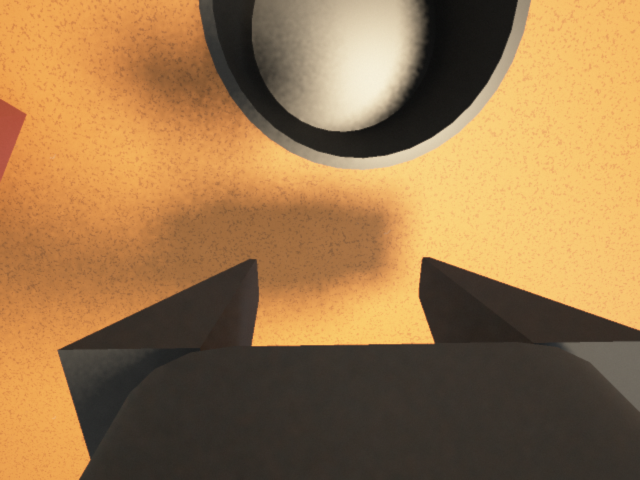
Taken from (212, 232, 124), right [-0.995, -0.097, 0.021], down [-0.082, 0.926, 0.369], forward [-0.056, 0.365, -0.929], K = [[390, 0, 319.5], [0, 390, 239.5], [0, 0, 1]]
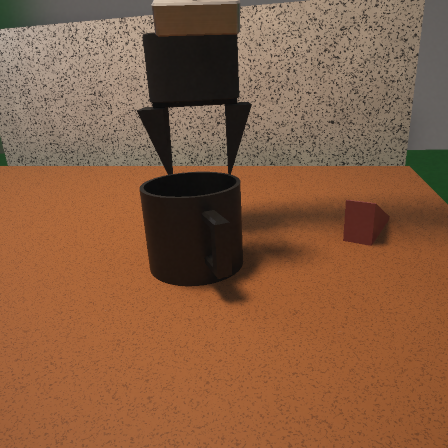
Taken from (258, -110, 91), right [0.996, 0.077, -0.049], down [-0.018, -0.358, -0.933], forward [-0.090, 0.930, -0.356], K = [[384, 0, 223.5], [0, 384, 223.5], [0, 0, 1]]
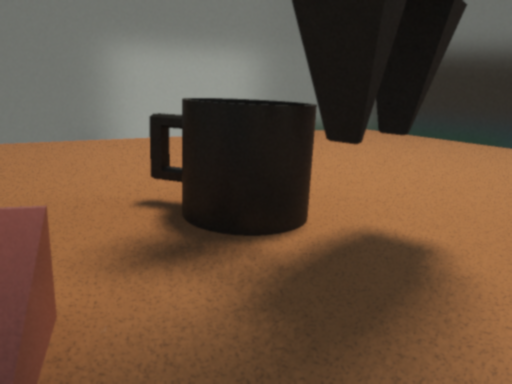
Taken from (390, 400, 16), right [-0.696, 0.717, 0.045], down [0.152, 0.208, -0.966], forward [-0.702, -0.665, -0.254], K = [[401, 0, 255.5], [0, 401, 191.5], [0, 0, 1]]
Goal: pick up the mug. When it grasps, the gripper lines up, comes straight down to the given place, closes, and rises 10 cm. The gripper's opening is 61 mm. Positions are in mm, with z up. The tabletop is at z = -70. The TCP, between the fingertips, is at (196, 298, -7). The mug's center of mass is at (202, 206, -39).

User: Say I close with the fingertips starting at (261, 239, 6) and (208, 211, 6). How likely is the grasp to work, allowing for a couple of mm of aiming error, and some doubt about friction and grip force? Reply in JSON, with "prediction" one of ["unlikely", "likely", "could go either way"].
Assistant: {"prediction": "could go either way"}
